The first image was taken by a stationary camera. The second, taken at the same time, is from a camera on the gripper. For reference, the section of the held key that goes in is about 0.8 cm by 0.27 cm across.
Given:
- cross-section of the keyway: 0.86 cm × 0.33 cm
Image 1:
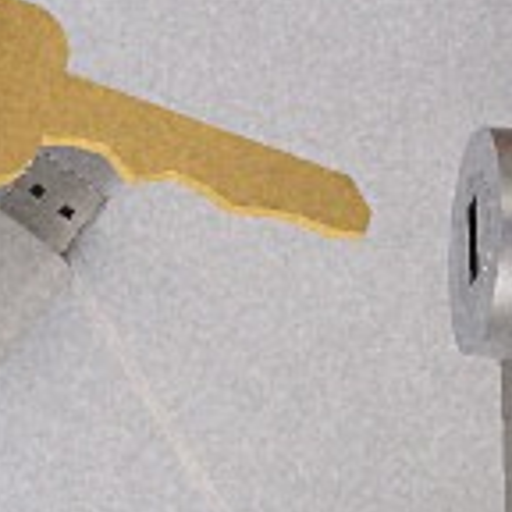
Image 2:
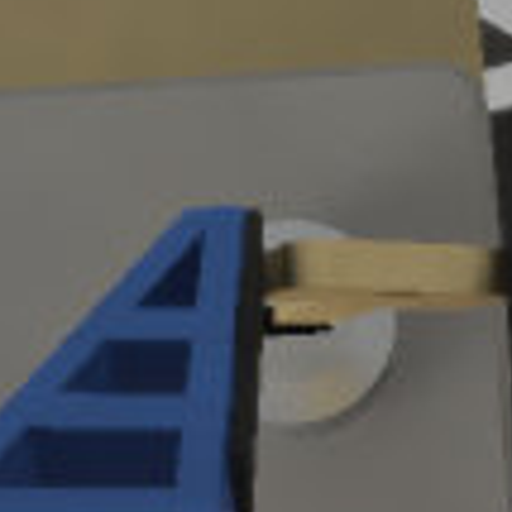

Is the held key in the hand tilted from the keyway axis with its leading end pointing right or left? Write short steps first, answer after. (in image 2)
Leading end at (287, 310)
50 mm back along its center line: (407, 268)
If it were straight, that would be at (257, 165)
The difference has a component of 150.5 px right
At about 12.69 px/mm, that's 150.5 / 12.69 = 11.9 mm
Its rear end leans asin(11.9 / 50) = 14° that way, so its leading end points left
So: Left
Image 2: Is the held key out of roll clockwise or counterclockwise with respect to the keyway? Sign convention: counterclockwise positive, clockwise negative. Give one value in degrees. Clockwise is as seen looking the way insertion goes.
-4
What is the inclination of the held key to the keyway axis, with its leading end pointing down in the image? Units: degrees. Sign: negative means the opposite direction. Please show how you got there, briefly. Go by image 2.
Leading end at (287, 310)
50 mm back along its center line: (407, 268)
If it were straight, that would be at (257, 165)
The difference has a component of 95.4 px down in the image
At about 12.19 px/mm, that's 95.4 / 12.19 = 7.8 mm
Its rear end leans asin(7.8 / 50) = 9° that way, so its leading end points up in the image
So: -9
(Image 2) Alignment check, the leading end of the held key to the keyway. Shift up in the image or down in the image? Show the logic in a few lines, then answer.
Leading end at (287, 310), keyway at (291, 320)
Gap along the axis ≈ 11.0 mm
Pushed straight in, it lands at (292, 333)
Its miss has a component of 12.9 px down in the image
Scale that way ≈ 8.93 px/mm
Offset = 12.9 / 8.93 = 1.4 mm
So: Up
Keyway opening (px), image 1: (473, 240)
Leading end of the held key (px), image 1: (364, 226)
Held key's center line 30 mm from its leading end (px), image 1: (78, 121)
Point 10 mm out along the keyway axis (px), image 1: (371, 233)
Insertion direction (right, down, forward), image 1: [1.00, 0.07, -0.04]
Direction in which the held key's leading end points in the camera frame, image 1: [0.94, 0.34, 0.02]
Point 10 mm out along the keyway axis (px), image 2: (287, 299)
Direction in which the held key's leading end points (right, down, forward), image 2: [-0.25, 0.11, 0.96]
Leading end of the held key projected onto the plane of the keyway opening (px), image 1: (476, 234)
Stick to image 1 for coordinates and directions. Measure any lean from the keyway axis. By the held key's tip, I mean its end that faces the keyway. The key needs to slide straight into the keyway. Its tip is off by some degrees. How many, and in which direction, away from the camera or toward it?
4 degrees, away from the camera.
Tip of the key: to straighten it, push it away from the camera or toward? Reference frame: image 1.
Toward
